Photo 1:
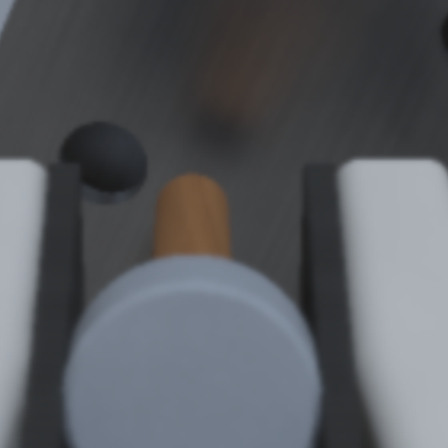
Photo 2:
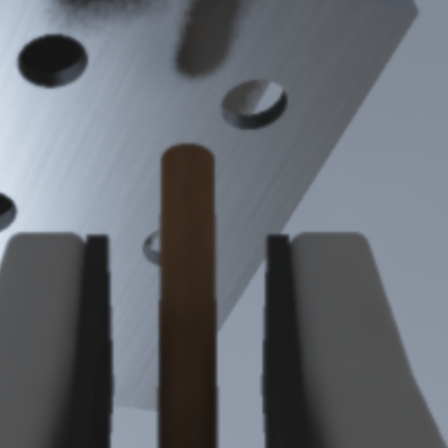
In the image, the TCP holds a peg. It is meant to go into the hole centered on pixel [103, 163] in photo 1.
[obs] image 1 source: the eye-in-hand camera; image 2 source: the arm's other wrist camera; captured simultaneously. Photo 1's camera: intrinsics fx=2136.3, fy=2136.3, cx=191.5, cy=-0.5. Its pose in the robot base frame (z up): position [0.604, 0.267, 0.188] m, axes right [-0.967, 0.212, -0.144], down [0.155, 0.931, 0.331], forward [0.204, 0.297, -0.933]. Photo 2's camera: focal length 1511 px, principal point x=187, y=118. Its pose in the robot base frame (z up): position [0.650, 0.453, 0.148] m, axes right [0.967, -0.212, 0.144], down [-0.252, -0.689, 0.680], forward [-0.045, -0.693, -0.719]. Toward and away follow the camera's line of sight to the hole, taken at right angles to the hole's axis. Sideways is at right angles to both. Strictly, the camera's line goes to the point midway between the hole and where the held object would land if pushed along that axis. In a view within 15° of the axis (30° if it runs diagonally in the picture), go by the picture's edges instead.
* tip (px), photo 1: x=191, y=209
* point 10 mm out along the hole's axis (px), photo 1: x=80, y=213
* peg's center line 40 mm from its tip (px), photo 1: x=191, y=380
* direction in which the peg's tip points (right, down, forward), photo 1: [0.00, -0.17, 0.99]
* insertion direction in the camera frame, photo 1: [0.14, -0.33, 0.93]
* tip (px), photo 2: x=187, y=159
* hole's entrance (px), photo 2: x=254, y=105
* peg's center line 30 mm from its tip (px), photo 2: x=187, y=410
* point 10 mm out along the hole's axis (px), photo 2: x=270, y=167
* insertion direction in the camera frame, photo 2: [-0.14, -0.68, 0.72]
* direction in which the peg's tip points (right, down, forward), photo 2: [0.00, -0.80, 0.60]
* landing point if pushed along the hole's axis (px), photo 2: x=178, y=111
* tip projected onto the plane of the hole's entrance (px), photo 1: x=205, y=171
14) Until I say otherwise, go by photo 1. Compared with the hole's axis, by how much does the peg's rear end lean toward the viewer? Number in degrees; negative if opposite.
12.0
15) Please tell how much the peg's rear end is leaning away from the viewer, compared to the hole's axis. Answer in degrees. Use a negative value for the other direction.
-12.0
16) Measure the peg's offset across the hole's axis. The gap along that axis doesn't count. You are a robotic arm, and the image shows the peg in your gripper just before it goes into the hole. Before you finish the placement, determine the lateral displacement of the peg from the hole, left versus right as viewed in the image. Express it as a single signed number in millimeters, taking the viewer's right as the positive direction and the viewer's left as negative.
+8 mm
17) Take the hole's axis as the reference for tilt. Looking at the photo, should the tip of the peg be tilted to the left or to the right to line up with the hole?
To the right.
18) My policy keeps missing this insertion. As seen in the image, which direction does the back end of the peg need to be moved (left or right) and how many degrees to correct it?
Left, 4.3 degrees
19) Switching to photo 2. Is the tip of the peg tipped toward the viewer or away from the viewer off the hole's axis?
toward
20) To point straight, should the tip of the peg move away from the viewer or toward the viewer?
away
